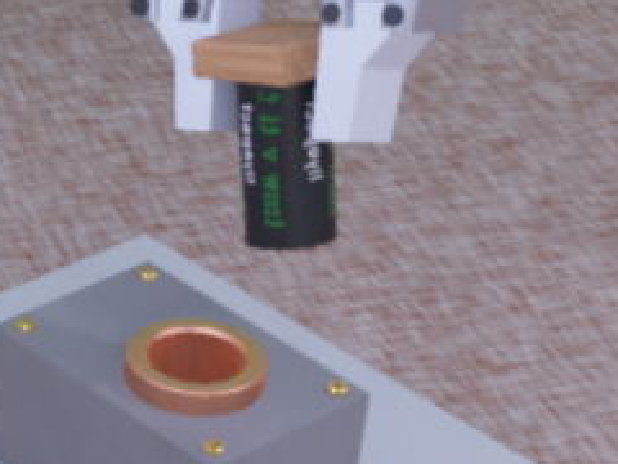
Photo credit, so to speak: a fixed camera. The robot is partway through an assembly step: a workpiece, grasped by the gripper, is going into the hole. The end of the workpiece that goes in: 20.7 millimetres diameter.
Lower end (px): [291, 238]
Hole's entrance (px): [196, 354]
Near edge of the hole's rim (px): [192, 380]
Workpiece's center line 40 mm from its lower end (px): [282, 60]
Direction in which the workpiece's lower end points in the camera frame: [0.11, 0.92, 0.37]
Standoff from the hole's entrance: 37 mm
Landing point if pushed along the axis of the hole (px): [271, 377]
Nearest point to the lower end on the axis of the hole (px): [212, 216]

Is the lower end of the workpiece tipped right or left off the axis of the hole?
Right

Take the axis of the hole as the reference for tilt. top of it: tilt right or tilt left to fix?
right

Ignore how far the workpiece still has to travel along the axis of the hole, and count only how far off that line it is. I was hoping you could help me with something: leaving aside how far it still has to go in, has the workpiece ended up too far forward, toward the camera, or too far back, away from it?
forward

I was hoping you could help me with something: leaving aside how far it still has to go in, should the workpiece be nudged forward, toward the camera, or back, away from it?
back

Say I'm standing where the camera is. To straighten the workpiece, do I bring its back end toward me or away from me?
Toward

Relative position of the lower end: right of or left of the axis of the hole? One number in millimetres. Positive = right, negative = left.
18
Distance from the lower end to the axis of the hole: 19 mm
